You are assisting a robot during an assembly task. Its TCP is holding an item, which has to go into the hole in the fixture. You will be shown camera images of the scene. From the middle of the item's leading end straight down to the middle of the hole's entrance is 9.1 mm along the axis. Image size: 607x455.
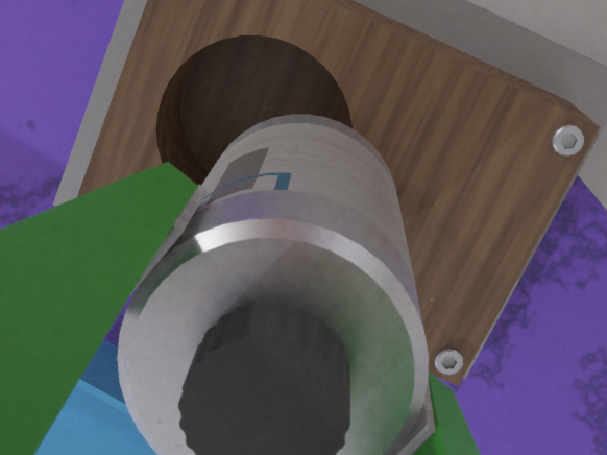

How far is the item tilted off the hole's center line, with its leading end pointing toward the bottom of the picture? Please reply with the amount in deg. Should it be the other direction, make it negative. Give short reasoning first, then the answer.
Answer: Leading end at (302, 208)
50 mm back along its center line: (288, 280)
If it were straight, that would be at (284, 285)
The difference has a component of 5.0 px toward the top of the picture
At about 5.36 px/mm, that's 5.0 / 5.36 = 0.9 mm
Its tail end leans asin(0.9 / 50) = 1° that way, so its leading end points toward the bottom of the picture
=> 1

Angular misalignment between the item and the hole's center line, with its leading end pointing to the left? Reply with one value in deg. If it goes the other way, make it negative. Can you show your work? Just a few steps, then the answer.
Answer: Leading end at (302, 208)
50 mm back along its center line: (288, 280)
If it were straight, that would be at (284, 285)
The difference has a component of 4.1 px to the right
At about 5.69 px/mm, that's 4.1 / 5.69 = 0.7 mm
Its tail end leans asin(0.7 / 50) = 1° that way, so its leading end points to the left
=> 1

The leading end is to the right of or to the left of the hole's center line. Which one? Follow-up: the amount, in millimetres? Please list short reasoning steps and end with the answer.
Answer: Leading end at (302, 208), hole at (254, 136)
Gap along the axis ≈ 9.1 mm
Pushed straight in, it lands at (304, 198)
Its miss has a component of 49.0 px to the right
Scale that way ≈ 4.32 px/mm
Offset = 49.0 / 4.32 = 11.3 mm
=> Right, 11.3 mm

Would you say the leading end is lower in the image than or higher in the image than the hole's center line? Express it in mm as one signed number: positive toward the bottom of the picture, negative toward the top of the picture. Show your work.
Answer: Leading end at (302, 208), hole at (254, 136)
Gap along the axis ≈ 9.1 mm
Pushed straight in, it lands at (304, 198)
Its miss has a component of 61.2 px toward the bottom of the picture
Scale that way ≈ 4.26 px/mm
Offset = 61.2 / 4.26 = 14.4 mm
=> 14.4
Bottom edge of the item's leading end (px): (302, 290)
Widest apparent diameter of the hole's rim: 199 px
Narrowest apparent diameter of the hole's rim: 192 px
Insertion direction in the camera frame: [0.04, -0.35, 0.94]
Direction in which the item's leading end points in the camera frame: [0.02, -0.33, 0.94]
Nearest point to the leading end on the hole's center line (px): (249, 144)
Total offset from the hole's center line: 18.3 mm
